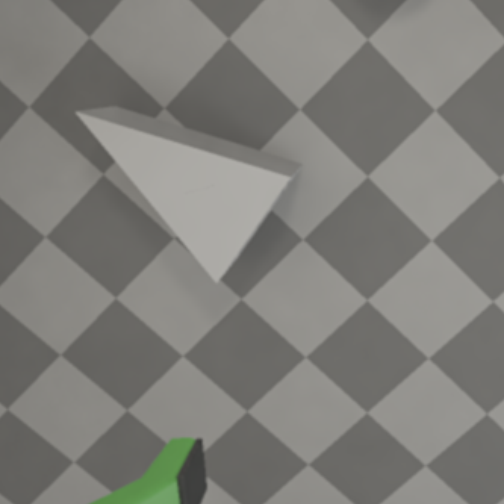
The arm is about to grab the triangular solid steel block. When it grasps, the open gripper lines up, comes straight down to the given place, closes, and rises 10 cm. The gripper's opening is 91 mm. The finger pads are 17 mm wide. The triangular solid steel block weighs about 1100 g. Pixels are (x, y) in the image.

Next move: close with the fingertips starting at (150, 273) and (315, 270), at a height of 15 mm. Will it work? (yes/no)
no
